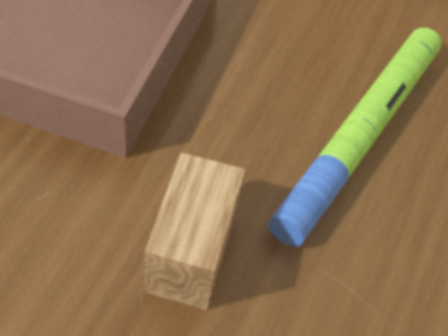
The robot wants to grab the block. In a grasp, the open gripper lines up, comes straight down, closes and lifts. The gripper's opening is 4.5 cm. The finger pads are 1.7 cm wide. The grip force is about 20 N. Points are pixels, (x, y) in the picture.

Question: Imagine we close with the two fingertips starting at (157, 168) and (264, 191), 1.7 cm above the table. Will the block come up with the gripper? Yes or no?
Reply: Yes
